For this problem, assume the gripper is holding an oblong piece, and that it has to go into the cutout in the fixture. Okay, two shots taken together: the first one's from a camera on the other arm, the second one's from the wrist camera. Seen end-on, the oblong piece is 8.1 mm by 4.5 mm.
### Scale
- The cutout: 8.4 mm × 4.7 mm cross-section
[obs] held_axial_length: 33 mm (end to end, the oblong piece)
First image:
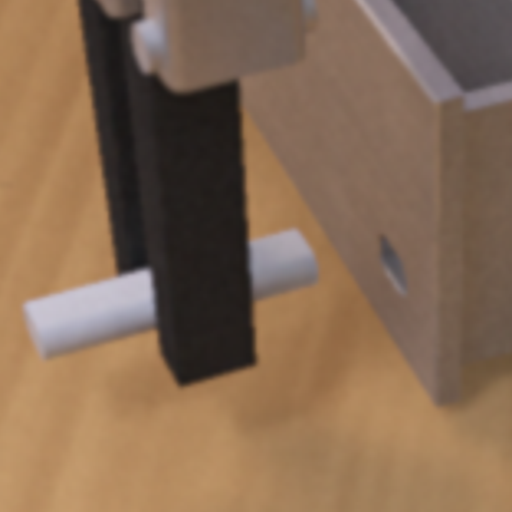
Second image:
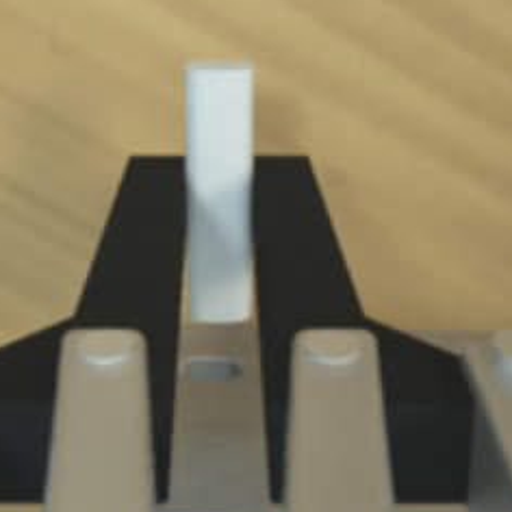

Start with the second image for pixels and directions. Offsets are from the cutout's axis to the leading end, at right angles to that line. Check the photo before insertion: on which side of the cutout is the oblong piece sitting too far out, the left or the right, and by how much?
The right, 1 mm
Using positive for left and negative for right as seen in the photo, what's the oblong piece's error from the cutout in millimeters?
-1 mm
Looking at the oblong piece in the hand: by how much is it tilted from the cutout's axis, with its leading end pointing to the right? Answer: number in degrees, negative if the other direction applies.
1
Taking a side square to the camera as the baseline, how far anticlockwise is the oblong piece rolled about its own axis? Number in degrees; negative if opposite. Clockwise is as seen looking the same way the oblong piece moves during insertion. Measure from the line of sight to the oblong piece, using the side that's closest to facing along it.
0
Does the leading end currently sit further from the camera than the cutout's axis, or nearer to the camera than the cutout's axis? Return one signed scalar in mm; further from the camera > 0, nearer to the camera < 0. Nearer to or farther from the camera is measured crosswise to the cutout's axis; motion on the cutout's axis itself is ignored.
-4
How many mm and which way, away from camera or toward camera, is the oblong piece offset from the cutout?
4 mm toward the camera.
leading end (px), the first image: [305, 256]
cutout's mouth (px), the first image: [392, 264]
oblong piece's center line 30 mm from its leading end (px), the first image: [56, 326]
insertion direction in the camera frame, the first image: [0.93, -0.27, 0.24]
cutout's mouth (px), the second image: [211, 368]
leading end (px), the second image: [219, 312]
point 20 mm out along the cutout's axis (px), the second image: [214, 230]
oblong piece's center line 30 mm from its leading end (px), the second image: [219, 87]
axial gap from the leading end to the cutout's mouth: 10 mm
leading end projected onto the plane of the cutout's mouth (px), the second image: [217, 384]
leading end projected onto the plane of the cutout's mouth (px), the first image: [389, 234]
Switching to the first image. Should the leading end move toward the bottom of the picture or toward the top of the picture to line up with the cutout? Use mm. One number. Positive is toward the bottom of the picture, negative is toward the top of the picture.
3
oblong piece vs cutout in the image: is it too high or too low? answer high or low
high
